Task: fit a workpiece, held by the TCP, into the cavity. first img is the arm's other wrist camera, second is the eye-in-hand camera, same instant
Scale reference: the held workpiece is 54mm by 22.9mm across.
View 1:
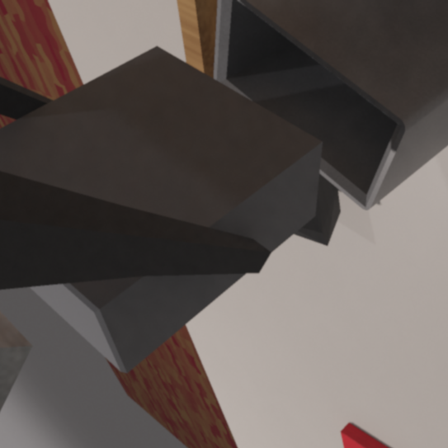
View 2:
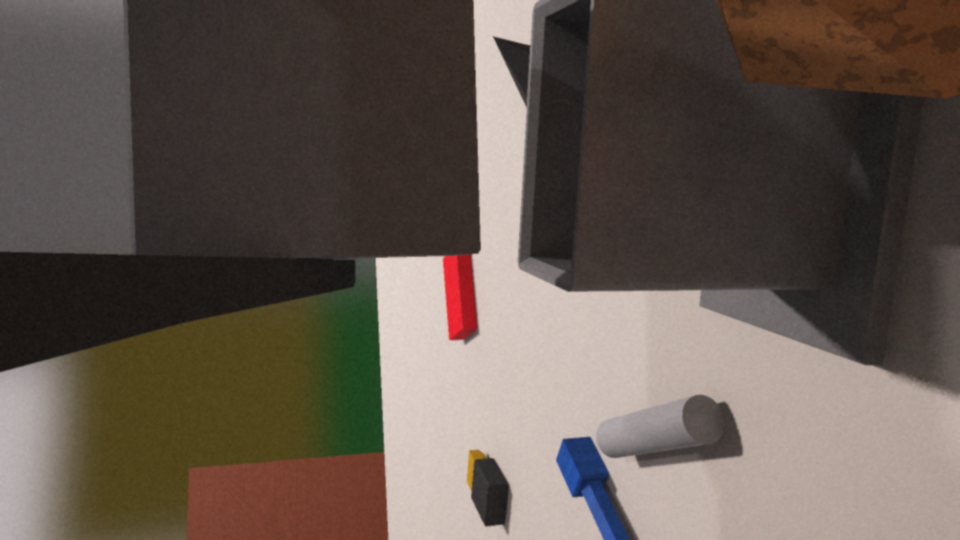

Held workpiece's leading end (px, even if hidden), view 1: [238, 129]
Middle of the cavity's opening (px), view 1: [296, 101]
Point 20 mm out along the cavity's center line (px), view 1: [243, 134]
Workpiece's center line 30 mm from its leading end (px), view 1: [146, 190]
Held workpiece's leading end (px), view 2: [462, 127]
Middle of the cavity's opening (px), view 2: [551, 138]
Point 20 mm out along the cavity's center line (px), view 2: [465, 133]
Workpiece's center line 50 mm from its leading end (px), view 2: [208, 118]
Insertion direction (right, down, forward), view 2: [0.95, 0.00, 0.30]
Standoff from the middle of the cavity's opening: 21.1 mm
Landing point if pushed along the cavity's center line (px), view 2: [554, 133]
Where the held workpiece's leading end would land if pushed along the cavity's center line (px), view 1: [294, 94]
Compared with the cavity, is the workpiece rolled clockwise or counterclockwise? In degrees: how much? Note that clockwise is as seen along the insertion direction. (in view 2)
Counterclockwise, 10°
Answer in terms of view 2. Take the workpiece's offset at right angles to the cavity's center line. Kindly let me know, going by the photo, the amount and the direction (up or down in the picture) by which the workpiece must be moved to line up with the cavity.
Down, 1.2 mm
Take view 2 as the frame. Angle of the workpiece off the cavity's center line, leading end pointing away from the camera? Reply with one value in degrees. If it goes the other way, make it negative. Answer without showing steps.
0
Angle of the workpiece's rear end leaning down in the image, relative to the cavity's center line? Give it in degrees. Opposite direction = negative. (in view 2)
+2
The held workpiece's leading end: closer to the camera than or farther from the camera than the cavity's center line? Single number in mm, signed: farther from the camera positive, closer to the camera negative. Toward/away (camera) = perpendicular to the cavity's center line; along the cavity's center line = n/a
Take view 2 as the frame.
-1.5
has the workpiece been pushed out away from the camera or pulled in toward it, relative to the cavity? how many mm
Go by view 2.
pulled in toward the camera, 1.5 mm
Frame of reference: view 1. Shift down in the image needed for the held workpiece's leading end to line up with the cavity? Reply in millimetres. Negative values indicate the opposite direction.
+1.8
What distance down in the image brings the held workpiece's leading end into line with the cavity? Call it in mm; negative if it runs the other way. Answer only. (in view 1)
+1.8
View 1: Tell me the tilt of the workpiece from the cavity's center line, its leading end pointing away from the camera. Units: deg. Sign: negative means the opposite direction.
+1
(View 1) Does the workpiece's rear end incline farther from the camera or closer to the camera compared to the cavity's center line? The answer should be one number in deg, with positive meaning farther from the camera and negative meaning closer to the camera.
-1
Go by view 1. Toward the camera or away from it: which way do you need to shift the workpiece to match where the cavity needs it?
Away
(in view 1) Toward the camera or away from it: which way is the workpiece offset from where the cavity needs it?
Toward
